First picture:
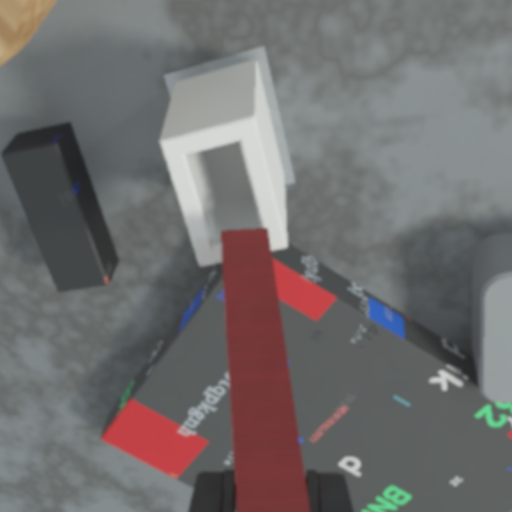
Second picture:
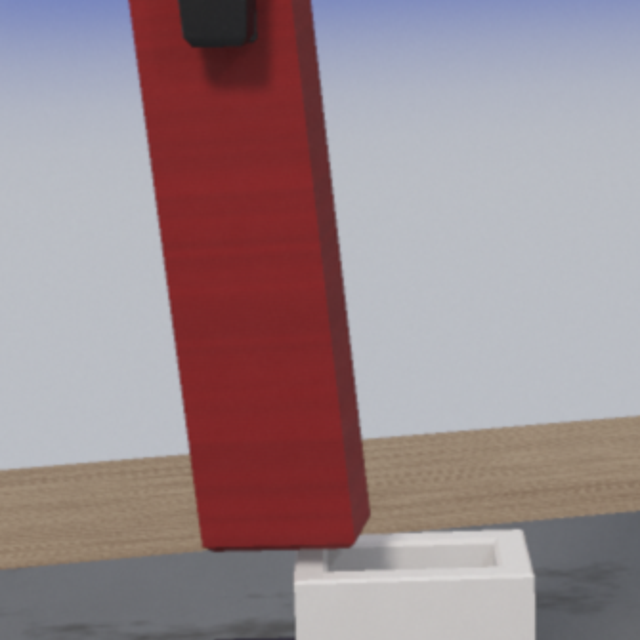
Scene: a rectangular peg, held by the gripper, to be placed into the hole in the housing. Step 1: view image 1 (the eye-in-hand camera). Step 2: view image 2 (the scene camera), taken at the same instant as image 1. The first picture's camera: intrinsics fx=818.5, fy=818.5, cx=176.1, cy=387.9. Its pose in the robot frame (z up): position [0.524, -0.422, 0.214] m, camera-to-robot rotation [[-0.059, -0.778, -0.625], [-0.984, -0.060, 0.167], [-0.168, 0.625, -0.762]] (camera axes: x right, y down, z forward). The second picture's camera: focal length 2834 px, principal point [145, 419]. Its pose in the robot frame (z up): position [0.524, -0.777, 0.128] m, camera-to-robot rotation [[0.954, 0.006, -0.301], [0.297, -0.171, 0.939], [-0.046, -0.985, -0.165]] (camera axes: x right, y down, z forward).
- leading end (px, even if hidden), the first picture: [245, 266]
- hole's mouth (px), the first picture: [225, 196]
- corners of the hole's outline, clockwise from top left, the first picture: [184, 155], [239, 141], [263, 235], [212, 247]
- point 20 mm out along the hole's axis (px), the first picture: [221, 237]
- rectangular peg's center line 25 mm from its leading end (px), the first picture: [251, 330]
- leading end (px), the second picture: [287, 539]
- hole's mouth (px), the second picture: [411, 554]
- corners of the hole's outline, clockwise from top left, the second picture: [327, 544], [492, 539], [498, 565], [327, 570]
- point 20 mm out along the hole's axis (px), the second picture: [407, 416]
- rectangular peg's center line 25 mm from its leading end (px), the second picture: [266, 369]
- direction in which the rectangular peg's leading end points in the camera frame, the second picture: [0.13, 0.95, 0.30]
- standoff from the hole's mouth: 2.9 mm
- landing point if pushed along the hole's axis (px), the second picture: [288, 559]
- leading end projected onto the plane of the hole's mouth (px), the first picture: [245, 260]
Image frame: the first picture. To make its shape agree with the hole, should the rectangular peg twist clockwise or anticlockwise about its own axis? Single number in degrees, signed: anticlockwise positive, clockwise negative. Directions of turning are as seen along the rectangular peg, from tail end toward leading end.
13
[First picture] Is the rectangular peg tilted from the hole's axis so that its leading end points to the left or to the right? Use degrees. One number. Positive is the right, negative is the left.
-5
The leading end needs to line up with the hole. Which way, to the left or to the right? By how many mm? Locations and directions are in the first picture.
5.6 mm left
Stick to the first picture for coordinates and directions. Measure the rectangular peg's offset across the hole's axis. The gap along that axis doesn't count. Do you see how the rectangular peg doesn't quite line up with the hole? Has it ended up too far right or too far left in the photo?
It's ended up too far right.
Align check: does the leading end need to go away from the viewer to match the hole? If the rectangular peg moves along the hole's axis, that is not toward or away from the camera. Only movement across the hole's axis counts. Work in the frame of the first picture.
no
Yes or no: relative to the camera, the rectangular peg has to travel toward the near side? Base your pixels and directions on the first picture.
Yes
